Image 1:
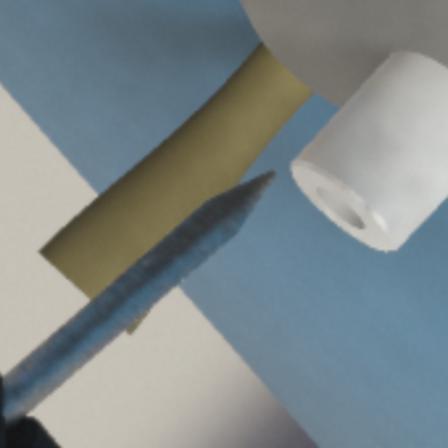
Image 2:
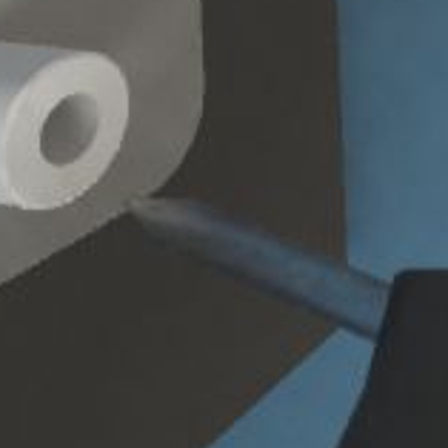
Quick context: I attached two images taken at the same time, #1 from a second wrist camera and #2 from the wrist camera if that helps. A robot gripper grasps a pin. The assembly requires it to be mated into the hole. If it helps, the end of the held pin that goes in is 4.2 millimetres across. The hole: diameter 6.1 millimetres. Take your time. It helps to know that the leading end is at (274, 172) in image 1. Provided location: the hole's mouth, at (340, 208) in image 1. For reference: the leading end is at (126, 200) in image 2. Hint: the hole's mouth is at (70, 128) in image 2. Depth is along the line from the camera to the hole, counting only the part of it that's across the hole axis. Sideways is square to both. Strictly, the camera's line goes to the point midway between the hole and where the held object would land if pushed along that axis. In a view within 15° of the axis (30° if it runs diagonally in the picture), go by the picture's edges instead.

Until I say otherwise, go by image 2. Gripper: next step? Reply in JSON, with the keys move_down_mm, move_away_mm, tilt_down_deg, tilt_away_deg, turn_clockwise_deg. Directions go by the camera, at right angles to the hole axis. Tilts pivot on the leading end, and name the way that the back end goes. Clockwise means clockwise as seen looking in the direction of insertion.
{"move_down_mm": -4.9, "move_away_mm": -6.8, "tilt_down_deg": -10, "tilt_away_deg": -6, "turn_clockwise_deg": 0}
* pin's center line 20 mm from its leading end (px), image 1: (111, 312)
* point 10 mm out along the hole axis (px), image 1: (267, 286)
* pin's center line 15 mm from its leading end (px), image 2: (254, 256)
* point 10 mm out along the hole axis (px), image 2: (155, 141)
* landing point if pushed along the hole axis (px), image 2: (105, 197)
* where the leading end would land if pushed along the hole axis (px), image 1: (292, 151)
